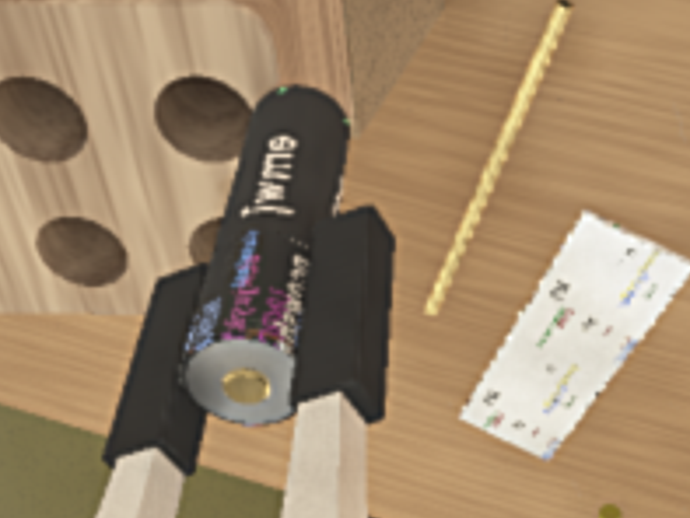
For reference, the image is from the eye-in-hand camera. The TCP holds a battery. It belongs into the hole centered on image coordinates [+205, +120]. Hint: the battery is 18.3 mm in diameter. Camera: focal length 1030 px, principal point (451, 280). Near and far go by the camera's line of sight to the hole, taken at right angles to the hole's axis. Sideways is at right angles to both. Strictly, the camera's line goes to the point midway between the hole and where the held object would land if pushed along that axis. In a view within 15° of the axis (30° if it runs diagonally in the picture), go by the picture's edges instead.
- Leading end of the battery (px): (300, 127)
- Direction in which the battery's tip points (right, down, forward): [0.00, -0.65, 0.76]
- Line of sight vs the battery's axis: 33.2°
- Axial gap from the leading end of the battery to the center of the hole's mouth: 2.3 mm
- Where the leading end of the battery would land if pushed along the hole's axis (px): (302, 120)
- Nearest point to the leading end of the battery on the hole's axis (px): (202, 127)
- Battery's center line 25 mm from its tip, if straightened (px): (277, 208)

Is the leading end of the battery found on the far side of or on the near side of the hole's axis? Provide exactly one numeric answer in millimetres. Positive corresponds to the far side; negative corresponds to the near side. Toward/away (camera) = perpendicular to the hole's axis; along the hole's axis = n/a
-7.9

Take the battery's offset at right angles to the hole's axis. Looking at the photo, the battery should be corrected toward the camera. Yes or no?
No

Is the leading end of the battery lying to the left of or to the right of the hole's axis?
Right

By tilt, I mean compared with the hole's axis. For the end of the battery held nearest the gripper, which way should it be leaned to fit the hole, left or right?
left

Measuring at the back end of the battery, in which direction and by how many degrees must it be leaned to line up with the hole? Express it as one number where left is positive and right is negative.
+2.2°

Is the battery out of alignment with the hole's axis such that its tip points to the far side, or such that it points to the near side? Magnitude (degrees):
1.4° to the far side
